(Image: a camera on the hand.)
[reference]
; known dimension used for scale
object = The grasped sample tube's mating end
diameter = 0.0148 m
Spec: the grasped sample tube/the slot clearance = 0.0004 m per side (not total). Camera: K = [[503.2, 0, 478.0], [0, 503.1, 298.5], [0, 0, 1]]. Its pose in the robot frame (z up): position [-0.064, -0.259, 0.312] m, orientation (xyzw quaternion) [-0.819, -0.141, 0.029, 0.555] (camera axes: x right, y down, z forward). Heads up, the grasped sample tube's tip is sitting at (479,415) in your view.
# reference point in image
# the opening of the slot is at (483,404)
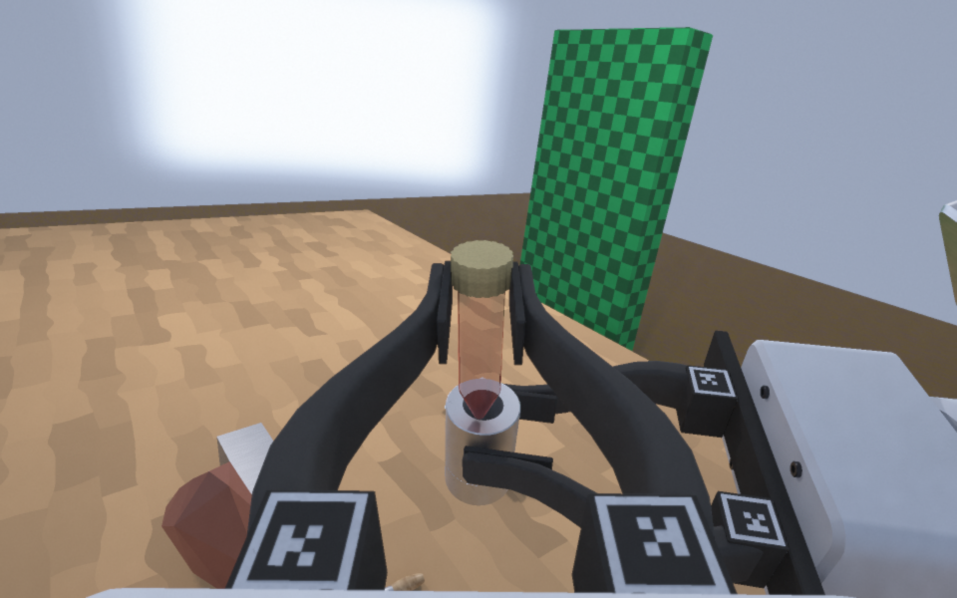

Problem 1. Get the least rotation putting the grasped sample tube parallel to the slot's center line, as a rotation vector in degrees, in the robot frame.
[2, 3, 1]
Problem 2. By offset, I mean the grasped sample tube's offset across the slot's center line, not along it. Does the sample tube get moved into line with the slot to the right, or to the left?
right
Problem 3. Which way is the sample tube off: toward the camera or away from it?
Toward the camera, 7 mm.
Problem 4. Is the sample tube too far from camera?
No
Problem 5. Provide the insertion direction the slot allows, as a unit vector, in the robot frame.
[0.00, 0.23, -0.97]
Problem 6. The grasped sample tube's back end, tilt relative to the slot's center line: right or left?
Left
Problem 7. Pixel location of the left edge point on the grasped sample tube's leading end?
(474,415)
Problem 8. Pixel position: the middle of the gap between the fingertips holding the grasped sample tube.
(480,281)
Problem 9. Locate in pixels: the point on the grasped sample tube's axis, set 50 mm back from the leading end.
(481,300)
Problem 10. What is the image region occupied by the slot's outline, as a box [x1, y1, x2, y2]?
[462, 389, 503, 420]
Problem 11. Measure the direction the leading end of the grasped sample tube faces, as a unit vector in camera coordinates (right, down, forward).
[-0.01, 0.84, 0.54]
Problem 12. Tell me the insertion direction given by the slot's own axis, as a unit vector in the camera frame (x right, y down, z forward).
[-0.05, 0.82, 0.58]
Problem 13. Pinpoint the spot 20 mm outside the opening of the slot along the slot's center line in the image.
(486,365)
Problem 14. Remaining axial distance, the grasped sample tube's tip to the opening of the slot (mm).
1 mm
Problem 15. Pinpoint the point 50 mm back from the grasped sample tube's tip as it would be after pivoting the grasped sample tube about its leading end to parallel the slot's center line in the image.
(486,304)
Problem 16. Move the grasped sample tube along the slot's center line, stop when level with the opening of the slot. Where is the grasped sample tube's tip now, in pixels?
(479,417)
